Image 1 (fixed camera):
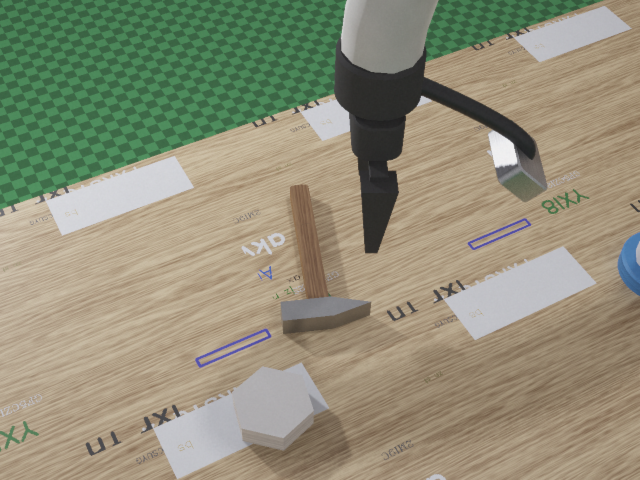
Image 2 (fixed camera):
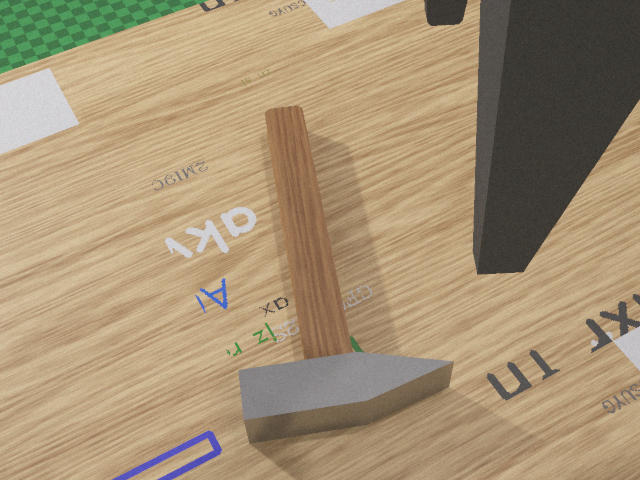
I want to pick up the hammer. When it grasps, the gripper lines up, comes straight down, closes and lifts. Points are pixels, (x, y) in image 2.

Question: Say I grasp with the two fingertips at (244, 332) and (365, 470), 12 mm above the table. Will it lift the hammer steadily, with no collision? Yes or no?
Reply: Yes

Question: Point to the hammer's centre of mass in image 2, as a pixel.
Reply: (325, 374)
